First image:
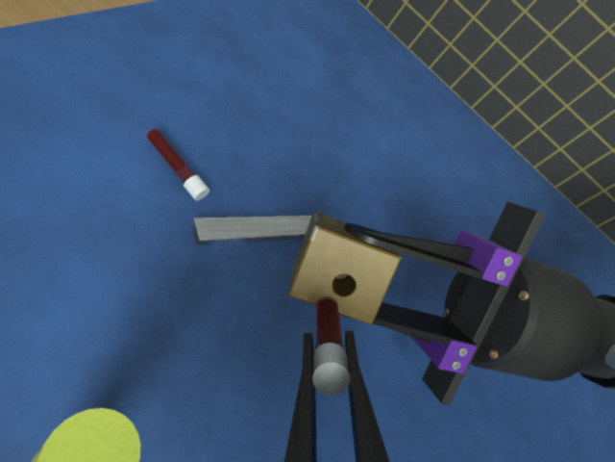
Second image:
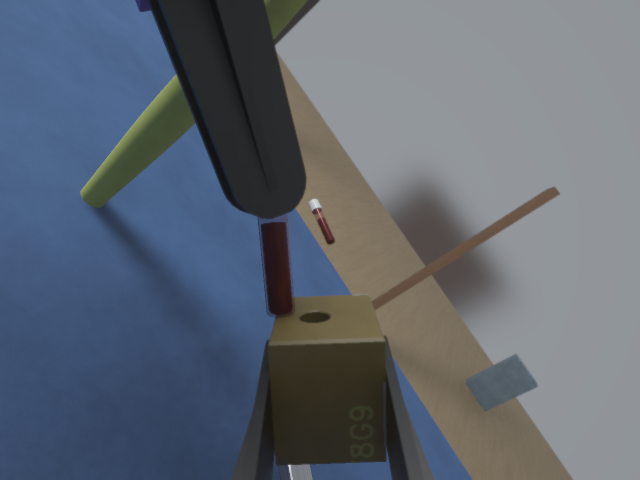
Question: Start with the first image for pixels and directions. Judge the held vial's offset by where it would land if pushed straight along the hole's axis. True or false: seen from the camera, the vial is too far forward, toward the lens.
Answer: False
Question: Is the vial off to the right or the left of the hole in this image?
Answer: The left
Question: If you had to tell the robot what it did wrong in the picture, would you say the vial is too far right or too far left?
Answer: I'd say it's too far left.
